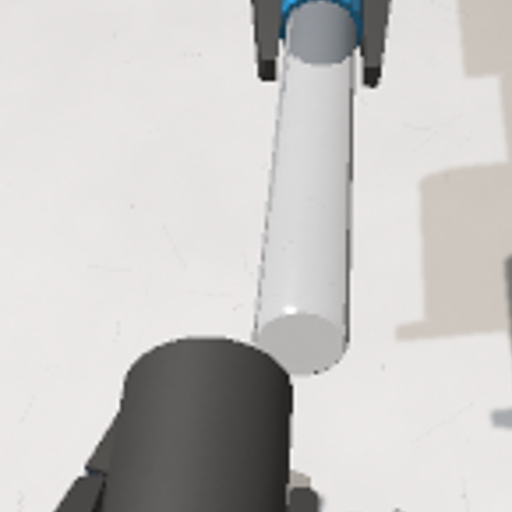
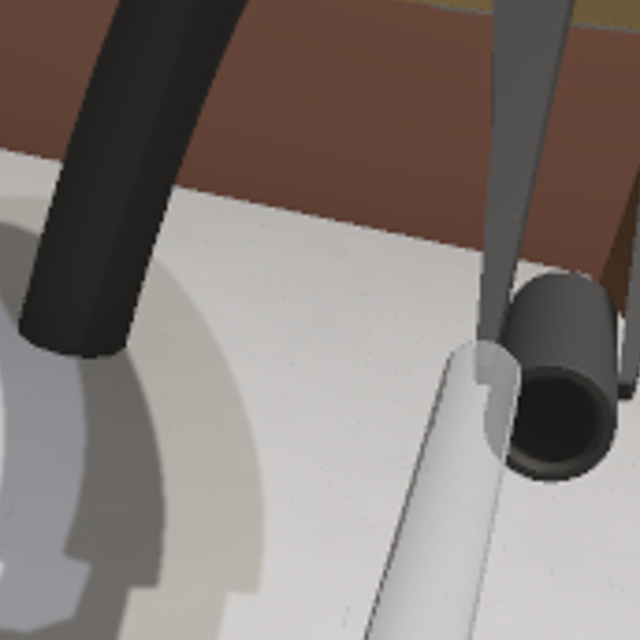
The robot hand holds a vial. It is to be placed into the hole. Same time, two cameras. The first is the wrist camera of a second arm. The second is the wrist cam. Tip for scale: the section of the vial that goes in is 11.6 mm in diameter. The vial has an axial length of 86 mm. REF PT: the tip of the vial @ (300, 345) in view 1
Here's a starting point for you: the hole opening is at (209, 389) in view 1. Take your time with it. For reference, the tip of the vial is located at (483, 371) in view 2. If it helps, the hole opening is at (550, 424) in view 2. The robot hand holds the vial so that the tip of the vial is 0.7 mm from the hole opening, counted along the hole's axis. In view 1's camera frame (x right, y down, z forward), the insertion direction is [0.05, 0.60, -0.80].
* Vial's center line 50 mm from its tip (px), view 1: (315, 109)
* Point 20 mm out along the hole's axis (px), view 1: (223, 267)
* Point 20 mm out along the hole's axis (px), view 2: (542, 489)
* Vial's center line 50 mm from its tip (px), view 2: (431, 586)
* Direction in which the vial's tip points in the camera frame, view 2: [0.01, -0.40, 0.92]
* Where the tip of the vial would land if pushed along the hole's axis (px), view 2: (484, 369)
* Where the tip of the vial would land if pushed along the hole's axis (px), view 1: (300, 349)
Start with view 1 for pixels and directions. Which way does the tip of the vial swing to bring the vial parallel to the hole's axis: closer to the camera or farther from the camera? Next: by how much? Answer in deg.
Farther, 6°
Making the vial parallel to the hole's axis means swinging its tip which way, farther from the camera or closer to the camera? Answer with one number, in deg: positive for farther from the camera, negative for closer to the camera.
6
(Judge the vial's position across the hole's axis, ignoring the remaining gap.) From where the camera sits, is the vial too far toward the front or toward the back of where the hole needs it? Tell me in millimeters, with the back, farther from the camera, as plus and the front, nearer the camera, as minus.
-8.4 mm
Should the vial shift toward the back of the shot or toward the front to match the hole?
Toward the back
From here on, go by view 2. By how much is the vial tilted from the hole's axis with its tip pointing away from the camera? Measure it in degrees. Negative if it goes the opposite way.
-6
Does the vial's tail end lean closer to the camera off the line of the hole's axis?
No
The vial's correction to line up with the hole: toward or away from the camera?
Away
